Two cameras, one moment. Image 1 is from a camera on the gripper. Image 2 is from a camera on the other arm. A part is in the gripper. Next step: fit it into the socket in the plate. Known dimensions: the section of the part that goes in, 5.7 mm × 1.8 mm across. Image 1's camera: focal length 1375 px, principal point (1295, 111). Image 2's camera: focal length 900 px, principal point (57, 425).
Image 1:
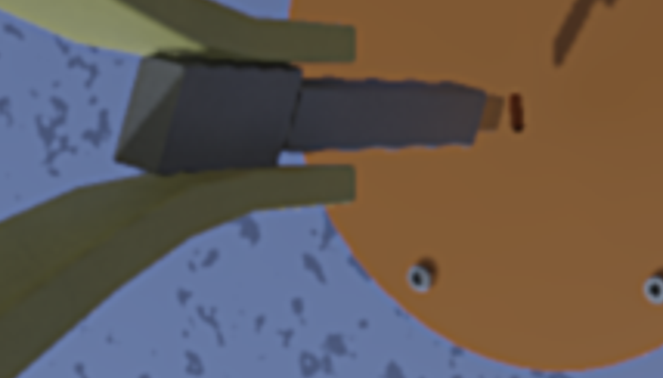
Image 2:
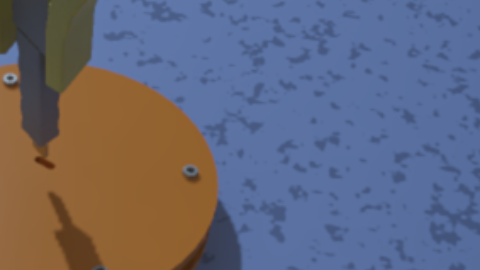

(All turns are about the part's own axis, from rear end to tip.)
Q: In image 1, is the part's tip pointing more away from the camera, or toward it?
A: away

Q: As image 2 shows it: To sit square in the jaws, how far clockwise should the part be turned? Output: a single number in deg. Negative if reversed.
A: -15
